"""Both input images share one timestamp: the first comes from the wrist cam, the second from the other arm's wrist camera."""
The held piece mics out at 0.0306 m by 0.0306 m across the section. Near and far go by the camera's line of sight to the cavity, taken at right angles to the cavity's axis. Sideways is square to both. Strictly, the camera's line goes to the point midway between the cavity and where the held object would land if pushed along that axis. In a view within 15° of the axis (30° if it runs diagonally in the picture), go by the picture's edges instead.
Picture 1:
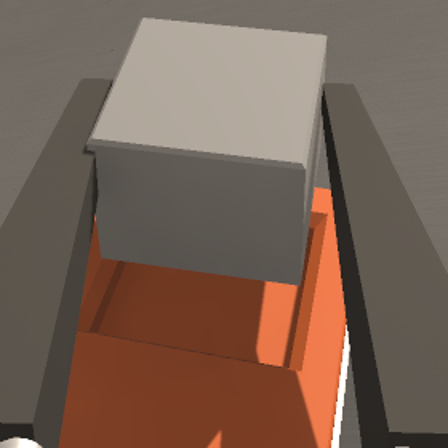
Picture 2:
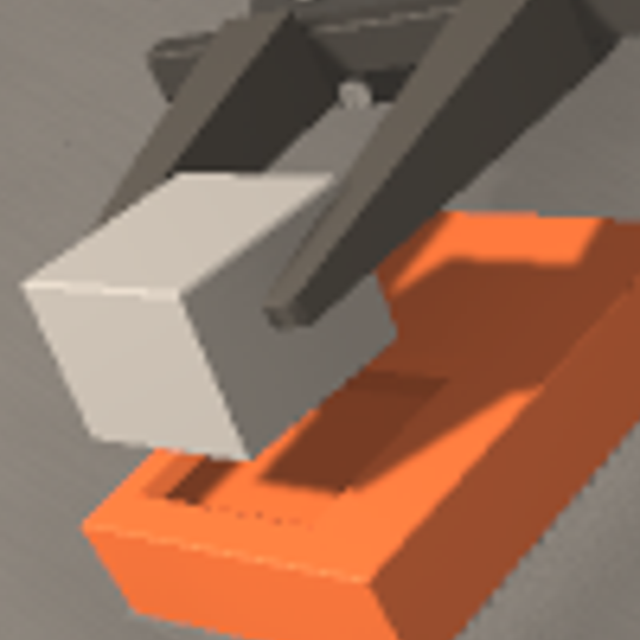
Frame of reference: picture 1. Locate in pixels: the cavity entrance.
[209, 267]
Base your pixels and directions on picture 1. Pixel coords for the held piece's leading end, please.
[217, 200]
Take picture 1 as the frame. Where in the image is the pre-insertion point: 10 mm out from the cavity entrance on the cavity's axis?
[209, 220]
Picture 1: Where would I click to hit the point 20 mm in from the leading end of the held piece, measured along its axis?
[215, 107]
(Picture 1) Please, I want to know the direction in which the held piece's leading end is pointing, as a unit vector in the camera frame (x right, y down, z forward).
[0.02, 0.83, 0.56]
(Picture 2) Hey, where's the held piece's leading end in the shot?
[247, 390]
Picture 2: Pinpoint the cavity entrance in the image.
[301, 428]
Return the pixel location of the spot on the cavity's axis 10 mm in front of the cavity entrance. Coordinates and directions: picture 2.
[270, 370]
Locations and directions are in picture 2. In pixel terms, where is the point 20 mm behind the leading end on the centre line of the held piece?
[192, 260]
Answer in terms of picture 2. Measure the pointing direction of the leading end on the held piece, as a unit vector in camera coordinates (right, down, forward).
[0.28, 0.82, 0.50]
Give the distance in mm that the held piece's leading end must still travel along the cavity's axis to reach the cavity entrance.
10.2 mm
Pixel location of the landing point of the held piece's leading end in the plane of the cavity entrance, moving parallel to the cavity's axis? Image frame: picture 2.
[279, 449]
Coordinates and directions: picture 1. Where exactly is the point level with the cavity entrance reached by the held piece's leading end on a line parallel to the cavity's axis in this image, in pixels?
[216, 248]
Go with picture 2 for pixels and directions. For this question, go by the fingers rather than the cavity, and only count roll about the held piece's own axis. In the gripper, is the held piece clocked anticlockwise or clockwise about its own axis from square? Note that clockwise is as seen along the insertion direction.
clockwise
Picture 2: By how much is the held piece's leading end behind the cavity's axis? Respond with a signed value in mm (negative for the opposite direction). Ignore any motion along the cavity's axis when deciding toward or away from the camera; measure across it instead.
-2.3
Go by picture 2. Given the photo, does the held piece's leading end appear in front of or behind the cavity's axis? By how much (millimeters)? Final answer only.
in front, 2.3 mm
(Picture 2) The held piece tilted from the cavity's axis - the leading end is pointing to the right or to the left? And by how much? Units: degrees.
left, 6°
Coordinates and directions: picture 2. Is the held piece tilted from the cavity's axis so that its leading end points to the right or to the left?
left
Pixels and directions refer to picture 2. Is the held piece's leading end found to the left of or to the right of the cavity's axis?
left
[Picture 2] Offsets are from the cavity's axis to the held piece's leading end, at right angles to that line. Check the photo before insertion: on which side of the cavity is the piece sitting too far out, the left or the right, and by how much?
The left, 4.1 mm
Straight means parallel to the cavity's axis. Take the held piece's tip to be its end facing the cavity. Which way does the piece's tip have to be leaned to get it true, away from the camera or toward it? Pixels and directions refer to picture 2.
Away
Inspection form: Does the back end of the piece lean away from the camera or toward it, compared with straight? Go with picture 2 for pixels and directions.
The back end leans 3° away from the camera.
